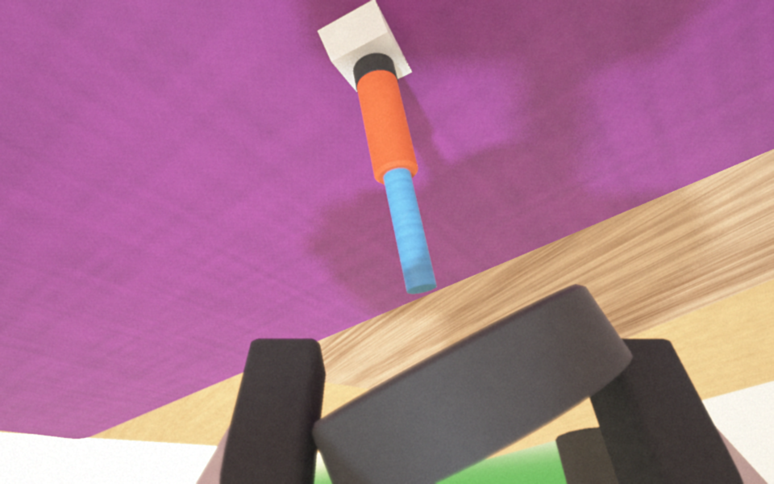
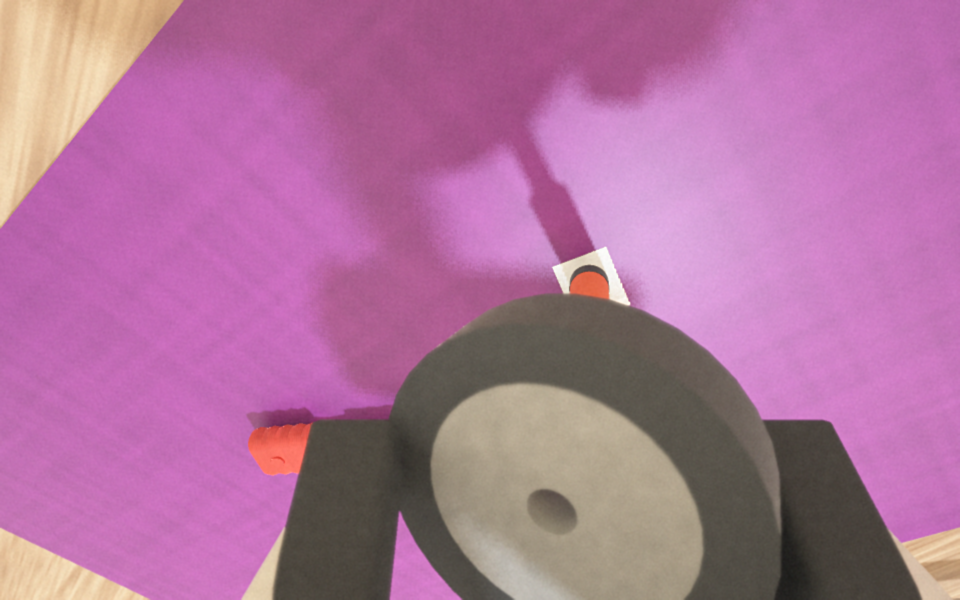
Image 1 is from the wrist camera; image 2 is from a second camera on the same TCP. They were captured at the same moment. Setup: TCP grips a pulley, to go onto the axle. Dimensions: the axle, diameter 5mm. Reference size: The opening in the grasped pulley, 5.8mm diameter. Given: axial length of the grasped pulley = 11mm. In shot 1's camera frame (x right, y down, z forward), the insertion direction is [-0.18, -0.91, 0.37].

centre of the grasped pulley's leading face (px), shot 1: x=446, y=355
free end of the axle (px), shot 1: x=421, y=289
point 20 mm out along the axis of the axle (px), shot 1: x=450, y=419
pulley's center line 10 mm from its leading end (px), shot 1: x=481, y=420
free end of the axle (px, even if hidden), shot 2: x=590, y=393
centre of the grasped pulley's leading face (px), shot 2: x=580, y=457
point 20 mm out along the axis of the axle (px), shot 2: x=591, y=490
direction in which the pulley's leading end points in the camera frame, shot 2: [0.45, -0.31, 0.84]
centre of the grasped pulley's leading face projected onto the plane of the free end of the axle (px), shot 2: x=581, y=408
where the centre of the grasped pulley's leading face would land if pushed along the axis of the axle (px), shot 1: x=430, y=283
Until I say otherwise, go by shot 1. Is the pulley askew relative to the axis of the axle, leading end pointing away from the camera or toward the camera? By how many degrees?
toward, 3.7°
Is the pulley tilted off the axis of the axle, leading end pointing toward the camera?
yes
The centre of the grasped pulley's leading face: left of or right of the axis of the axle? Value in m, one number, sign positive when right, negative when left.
0.002
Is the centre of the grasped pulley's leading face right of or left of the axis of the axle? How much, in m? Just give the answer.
right, 0.002 m
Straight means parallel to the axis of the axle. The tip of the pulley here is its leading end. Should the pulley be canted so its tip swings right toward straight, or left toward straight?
Right
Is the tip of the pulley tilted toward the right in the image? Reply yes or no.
no
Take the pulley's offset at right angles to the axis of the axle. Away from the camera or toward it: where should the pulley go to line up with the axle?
Away from it
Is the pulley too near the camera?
Yes
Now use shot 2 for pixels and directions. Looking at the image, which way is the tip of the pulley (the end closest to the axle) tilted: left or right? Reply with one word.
right
